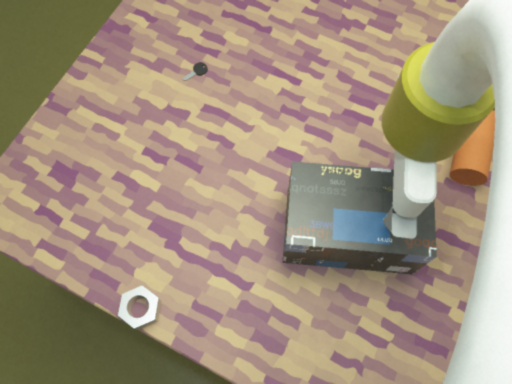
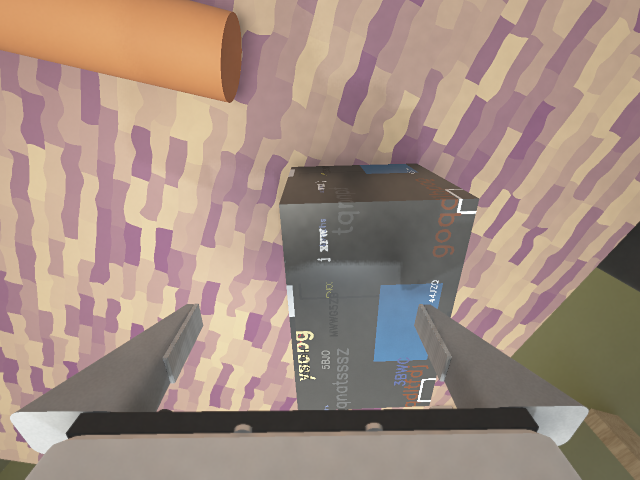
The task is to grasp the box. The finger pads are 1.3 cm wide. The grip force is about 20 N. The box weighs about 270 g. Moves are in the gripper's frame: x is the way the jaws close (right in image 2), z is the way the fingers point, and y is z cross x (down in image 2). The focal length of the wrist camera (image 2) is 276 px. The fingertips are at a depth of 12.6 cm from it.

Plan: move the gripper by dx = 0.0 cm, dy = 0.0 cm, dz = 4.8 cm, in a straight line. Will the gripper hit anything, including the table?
Yes

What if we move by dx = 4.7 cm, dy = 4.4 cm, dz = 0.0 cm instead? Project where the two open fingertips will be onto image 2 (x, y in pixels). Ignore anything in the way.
(306, 379) and (488, 378)

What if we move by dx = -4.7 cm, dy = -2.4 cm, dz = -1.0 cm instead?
(52, 283) and (314, 284)
